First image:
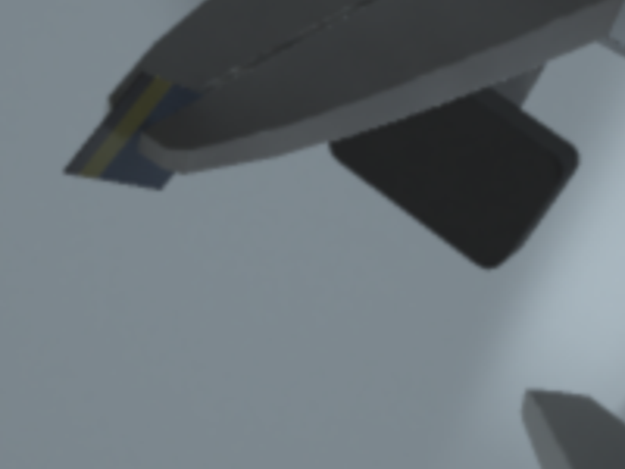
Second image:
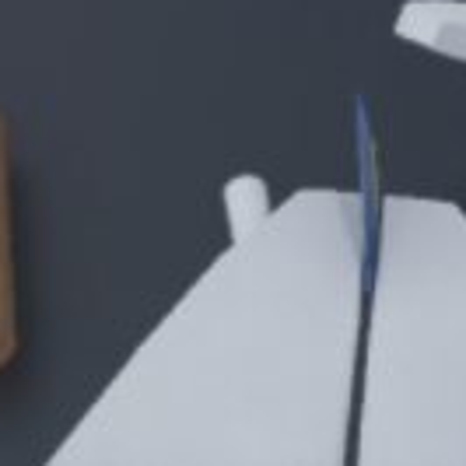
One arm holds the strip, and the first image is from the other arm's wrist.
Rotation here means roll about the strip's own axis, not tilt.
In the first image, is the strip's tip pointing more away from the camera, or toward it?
toward
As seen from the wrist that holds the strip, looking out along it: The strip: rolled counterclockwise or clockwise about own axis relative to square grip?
counterclockwise
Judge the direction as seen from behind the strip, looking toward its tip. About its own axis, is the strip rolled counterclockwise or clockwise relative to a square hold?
counterclockwise
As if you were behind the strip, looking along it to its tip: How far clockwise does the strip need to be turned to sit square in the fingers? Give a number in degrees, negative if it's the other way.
+9
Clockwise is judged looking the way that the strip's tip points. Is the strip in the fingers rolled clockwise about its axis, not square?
no
